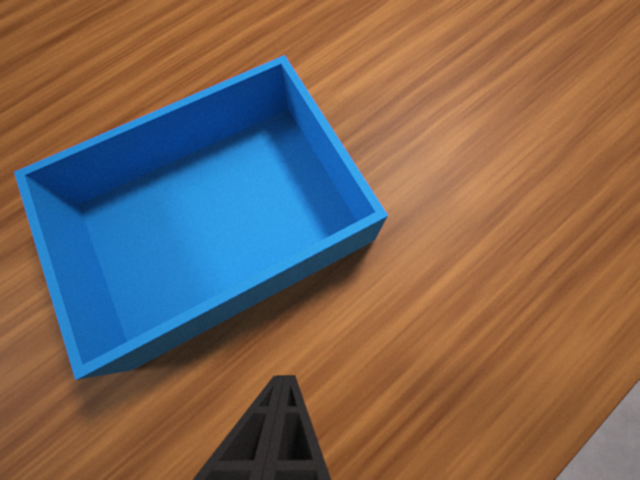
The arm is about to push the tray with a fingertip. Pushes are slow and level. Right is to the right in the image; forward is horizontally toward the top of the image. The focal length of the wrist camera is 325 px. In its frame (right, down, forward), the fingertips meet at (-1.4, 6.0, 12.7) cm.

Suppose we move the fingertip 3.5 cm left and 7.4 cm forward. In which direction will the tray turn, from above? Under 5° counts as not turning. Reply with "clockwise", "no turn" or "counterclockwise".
no turn

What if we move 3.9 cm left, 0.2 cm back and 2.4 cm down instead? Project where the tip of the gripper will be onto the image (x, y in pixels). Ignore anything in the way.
(207, 388)

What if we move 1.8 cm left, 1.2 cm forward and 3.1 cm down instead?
(256, 356)

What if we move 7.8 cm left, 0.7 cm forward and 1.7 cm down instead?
(117, 370)

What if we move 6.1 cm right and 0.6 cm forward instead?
(439, 376)

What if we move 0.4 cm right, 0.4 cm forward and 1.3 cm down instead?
(298, 378)
